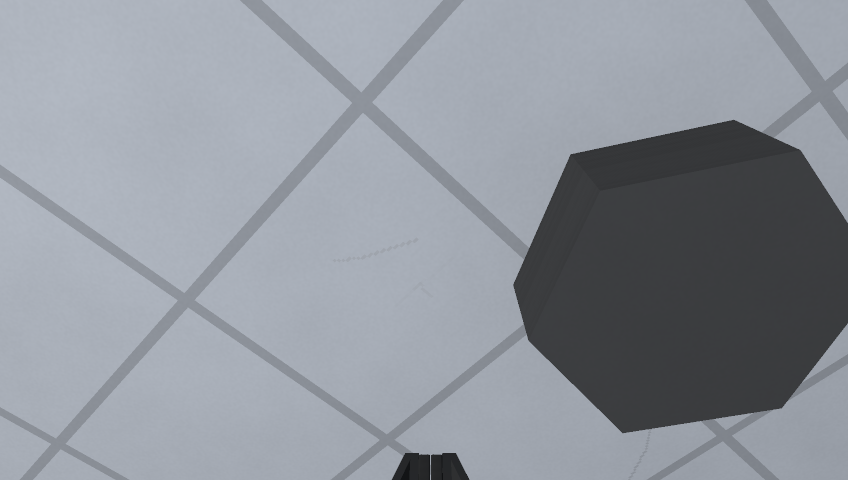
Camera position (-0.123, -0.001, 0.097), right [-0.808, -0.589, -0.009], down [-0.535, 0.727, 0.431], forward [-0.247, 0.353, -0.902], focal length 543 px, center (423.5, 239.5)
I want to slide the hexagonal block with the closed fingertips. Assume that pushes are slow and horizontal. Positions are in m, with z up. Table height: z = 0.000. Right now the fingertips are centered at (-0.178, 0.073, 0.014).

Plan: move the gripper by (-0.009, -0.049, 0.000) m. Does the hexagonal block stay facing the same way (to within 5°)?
Yes.

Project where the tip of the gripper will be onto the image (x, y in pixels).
(628, 331)

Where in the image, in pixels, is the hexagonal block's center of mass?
(676, 281)
